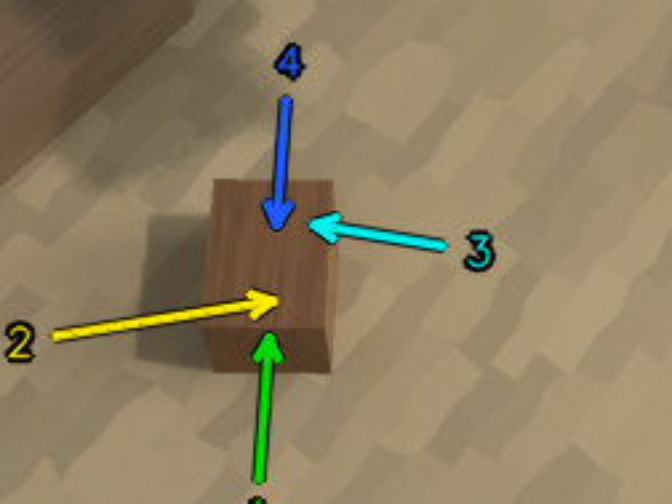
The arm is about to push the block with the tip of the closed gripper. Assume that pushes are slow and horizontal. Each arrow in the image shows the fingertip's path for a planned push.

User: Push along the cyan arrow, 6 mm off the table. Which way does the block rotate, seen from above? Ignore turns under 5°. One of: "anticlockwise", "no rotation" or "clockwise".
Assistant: anticlockwise
